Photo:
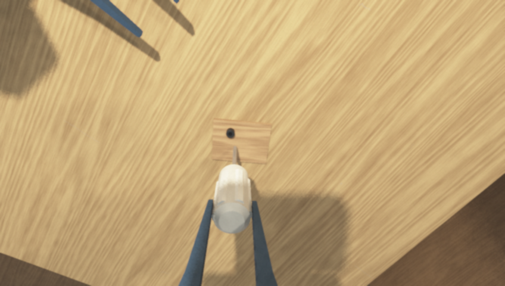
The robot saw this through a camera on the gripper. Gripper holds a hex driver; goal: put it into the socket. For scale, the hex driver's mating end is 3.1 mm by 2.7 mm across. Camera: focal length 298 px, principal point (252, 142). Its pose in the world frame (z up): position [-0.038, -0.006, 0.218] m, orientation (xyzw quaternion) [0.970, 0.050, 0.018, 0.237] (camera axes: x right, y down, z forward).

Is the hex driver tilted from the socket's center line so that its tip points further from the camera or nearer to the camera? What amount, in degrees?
6.2° further
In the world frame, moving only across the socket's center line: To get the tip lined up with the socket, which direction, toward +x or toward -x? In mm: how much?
4.6 mm -x
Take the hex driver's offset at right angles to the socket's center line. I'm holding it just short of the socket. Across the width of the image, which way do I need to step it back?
To the left.
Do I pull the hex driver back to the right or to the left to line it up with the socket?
left
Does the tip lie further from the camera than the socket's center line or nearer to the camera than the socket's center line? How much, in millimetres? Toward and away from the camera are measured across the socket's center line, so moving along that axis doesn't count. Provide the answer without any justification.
11.0 mm further
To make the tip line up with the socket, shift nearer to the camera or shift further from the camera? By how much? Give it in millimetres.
11.0 mm nearer
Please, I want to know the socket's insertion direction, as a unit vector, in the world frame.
[0.00, 0.00, -1.00]
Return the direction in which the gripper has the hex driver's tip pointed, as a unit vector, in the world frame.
[-0.01, -0.11, -0.99]
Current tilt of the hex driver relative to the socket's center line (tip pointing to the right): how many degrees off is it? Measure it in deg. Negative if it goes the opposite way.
-0.7
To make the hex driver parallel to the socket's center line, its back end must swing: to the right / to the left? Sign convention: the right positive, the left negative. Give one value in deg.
-0.7
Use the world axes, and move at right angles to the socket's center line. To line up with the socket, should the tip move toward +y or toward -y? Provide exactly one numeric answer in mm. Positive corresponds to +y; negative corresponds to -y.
11.1
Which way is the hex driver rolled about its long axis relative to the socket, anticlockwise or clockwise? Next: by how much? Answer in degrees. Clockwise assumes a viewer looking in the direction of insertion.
Can't tell exactly from this view: somewhere between 5.0° clockwise and 60.0° anticlockwise. A closer look or another angle would help.
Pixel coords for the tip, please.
(235, 147)
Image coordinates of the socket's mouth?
(230, 134)
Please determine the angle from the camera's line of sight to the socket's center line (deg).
26.0
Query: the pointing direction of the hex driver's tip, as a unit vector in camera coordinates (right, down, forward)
[-0.04, -0.36, 0.93]
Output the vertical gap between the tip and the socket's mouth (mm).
0.3
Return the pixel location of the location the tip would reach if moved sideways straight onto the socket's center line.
(230, 134)
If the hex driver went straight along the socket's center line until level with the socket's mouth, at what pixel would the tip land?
(235, 147)
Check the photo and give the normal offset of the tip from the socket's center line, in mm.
12.0
